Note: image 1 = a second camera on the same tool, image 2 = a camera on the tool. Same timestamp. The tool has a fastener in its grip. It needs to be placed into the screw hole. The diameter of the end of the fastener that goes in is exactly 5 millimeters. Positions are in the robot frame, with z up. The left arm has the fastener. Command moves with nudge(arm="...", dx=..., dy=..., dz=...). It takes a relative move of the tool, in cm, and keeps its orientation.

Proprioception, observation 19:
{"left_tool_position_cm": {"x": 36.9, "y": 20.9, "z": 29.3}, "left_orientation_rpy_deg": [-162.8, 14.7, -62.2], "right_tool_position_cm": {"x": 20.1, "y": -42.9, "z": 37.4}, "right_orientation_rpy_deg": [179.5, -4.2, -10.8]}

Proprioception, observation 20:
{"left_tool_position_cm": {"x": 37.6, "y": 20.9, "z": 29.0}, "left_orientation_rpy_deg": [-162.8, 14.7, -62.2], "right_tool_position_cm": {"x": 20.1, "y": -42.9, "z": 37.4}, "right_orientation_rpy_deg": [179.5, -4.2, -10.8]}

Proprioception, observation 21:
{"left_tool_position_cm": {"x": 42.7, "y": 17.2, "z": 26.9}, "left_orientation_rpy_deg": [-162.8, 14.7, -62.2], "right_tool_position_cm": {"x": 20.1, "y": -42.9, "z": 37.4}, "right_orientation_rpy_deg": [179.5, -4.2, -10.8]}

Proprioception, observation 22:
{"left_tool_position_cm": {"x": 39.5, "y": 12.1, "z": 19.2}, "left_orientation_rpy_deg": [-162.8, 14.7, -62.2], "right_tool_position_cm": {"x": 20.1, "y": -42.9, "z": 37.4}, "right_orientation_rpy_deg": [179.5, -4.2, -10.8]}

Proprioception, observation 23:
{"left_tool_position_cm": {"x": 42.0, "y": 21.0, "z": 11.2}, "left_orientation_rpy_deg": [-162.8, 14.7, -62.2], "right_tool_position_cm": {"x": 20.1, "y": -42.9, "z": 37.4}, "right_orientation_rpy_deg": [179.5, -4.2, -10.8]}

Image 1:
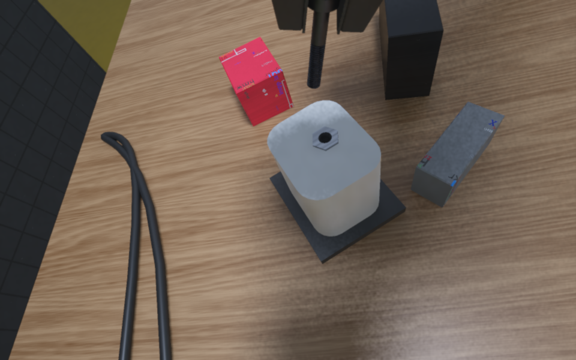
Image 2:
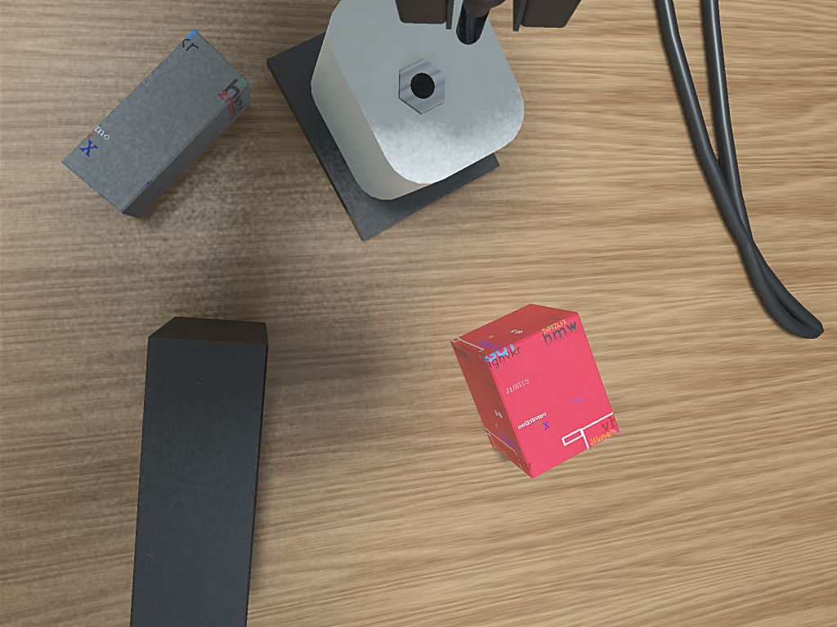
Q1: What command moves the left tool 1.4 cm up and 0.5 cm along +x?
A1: nudge(arm="left", dx=0.5, dy=0.0, dz=1.4)
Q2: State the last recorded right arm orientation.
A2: [179.5, -4.2, -10.8]
